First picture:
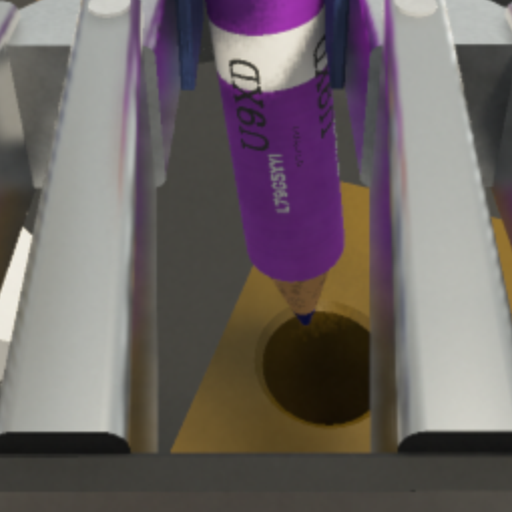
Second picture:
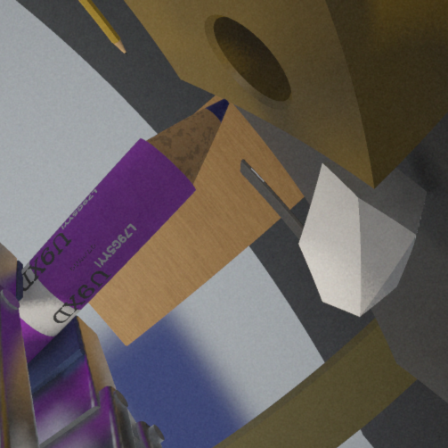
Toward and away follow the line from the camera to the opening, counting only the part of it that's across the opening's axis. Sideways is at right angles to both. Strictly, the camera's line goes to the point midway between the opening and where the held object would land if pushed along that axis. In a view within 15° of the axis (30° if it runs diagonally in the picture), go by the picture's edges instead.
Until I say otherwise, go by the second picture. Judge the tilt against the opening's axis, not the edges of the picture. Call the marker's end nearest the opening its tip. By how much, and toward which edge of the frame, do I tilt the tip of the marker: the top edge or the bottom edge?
5.9° toward the bottom edge

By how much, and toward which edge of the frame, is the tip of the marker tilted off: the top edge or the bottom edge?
5.9° toward the top edge

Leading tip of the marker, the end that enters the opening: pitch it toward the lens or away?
Away

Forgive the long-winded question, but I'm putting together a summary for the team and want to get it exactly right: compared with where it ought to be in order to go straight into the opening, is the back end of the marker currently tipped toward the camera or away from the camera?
Away

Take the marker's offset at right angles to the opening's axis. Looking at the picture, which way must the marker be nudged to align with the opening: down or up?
Up

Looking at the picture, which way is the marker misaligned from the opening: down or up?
Down

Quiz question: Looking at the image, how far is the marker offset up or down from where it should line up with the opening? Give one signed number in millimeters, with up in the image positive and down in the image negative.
-3.7 mm

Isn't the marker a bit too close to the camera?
No

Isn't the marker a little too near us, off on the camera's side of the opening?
No

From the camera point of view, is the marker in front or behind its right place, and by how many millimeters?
Behind, 1.8 mm
